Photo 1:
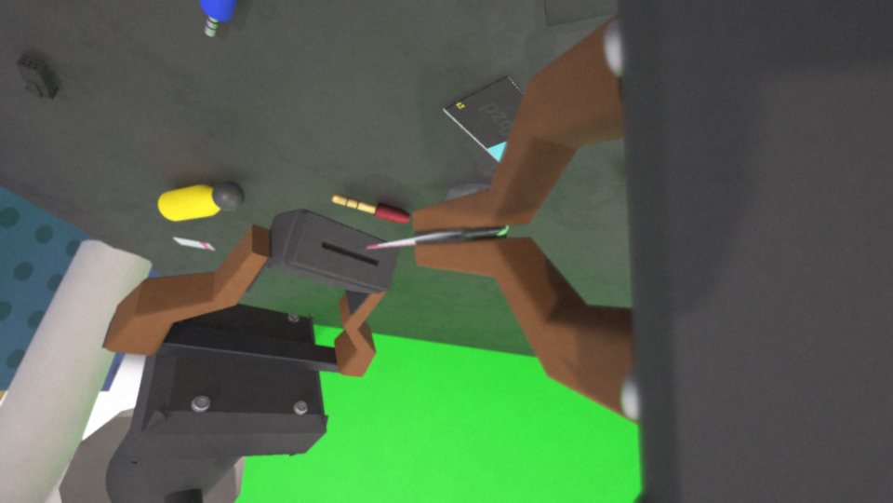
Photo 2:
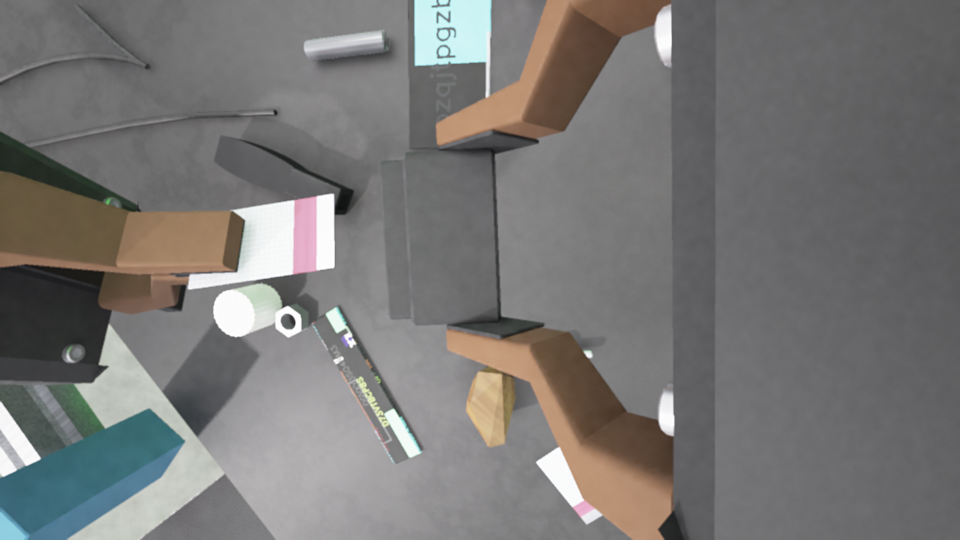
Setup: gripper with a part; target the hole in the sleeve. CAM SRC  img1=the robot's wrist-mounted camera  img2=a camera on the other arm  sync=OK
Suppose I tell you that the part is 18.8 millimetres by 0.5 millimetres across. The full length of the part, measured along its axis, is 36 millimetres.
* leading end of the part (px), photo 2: (334, 230)
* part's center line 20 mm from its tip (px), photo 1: (431, 239)

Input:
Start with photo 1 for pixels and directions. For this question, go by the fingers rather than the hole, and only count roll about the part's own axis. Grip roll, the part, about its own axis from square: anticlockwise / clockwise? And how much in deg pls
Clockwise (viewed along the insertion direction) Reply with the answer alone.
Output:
0°
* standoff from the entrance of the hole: 14.5 mm
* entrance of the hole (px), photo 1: (352, 254)
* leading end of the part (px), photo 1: (390, 246)

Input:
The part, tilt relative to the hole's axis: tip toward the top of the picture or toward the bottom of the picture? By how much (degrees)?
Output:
3° down

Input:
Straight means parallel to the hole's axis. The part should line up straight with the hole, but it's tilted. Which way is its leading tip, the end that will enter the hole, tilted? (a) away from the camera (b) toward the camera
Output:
a

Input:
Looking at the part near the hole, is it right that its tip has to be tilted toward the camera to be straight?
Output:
Yes
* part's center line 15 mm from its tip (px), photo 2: (273, 239)
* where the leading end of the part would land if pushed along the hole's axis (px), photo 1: (364, 247)
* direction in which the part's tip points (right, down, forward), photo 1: [-0.61, 0.07, 0.79]
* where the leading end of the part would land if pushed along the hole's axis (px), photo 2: (394, 227)
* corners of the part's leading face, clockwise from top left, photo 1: (361, 247), (416, 243), (417, 244), (361, 249)

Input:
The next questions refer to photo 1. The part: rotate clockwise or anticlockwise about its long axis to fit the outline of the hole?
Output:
clockwise

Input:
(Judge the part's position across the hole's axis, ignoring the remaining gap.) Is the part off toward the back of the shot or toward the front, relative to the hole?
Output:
Toward the back
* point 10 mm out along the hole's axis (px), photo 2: (349, 243)
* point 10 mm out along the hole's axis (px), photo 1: (370, 253)
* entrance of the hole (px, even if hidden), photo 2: (392, 241)
